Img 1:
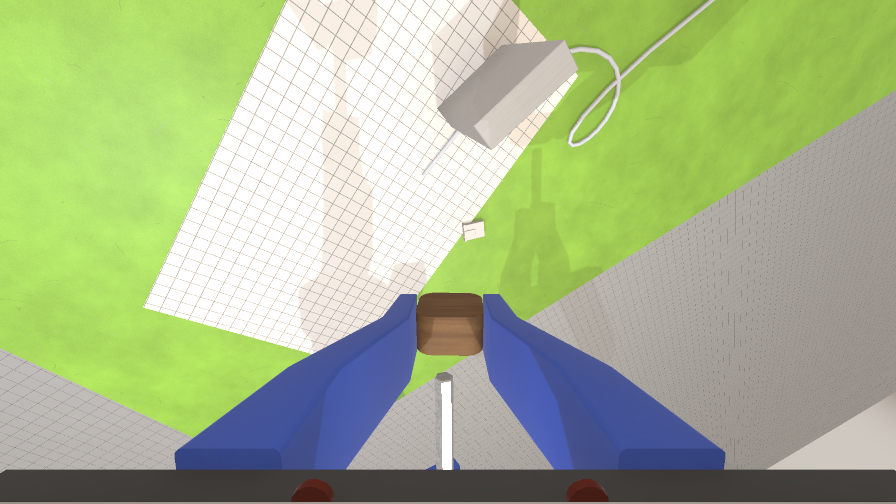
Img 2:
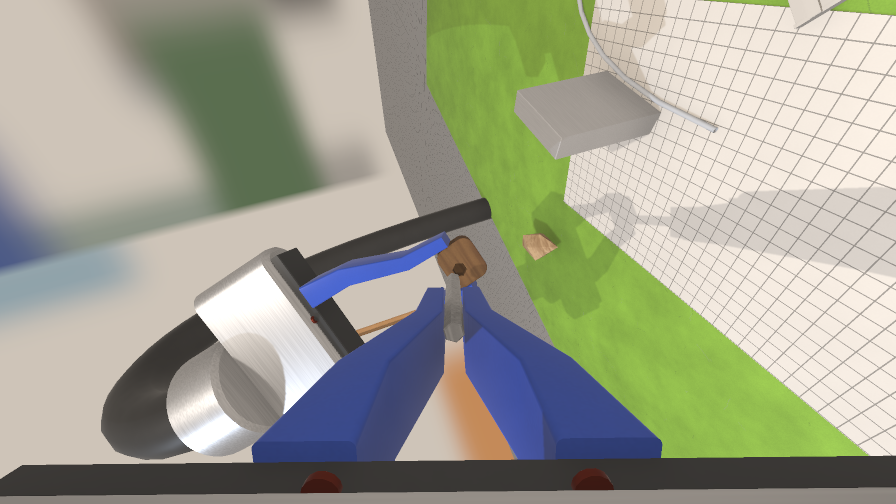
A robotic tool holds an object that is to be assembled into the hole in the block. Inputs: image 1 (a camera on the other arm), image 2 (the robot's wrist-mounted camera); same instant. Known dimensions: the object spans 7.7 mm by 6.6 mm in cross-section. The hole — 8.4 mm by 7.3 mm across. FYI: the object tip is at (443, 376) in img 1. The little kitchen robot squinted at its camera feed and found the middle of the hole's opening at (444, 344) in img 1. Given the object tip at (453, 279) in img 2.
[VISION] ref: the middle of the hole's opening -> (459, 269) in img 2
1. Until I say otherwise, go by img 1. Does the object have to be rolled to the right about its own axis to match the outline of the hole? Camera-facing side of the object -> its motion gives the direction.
no

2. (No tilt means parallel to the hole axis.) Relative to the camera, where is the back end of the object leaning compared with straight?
Toward the camera

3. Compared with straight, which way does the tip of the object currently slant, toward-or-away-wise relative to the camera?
Away from the camera

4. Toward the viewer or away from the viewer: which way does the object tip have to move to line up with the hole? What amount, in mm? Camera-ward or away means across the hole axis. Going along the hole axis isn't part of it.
away, 5 mm

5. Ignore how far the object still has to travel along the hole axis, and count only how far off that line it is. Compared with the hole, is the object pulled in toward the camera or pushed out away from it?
Pulled in
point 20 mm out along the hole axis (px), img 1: (444, 386)
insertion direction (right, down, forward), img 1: [0.00, -0.96, -0.29]
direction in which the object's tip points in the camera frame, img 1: [-0.01, -0.97, -0.24]
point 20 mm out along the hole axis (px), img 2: (462, 277)
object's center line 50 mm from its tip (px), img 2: (453, 310)
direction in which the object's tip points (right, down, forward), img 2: [0.01, -0.18, 0.98]
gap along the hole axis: 11 mm
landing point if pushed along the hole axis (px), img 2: (452, 274)
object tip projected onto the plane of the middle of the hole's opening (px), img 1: (443, 351)
